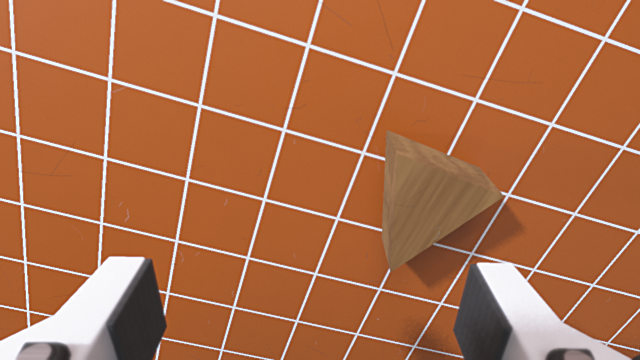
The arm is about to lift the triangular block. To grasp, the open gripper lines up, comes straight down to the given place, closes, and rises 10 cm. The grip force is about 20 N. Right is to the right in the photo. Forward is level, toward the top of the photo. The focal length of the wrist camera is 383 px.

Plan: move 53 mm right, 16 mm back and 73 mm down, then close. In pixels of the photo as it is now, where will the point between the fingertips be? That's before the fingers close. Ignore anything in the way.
(441, 195)

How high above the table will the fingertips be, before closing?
17 mm

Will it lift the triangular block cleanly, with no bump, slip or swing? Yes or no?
Yes

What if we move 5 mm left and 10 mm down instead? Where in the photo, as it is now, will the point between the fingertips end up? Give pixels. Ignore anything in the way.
(290, 266)

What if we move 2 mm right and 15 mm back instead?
(319, 341)

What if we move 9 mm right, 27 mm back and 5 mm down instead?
(346, 357)

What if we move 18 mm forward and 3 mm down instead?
(310, 220)
